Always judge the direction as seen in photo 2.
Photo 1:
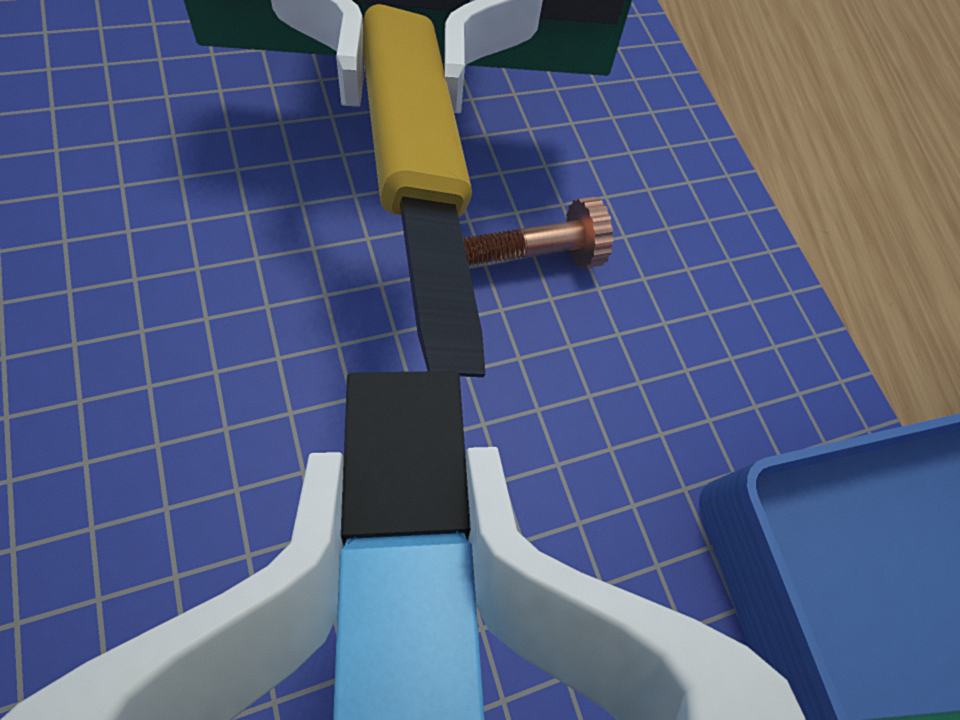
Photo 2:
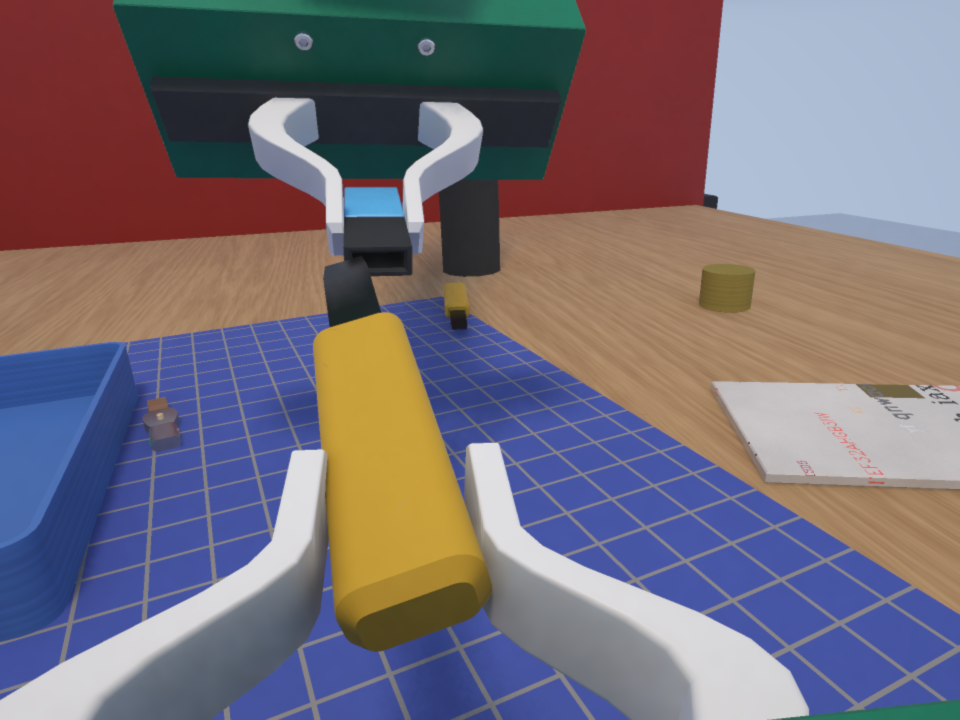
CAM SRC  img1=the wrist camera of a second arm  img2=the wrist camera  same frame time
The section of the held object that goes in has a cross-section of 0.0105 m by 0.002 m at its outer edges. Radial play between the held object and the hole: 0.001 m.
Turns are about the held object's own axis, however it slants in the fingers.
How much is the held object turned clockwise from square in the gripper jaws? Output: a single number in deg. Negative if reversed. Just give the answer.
-14
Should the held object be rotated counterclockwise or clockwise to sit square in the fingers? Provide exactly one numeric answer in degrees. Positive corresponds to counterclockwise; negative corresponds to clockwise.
-14
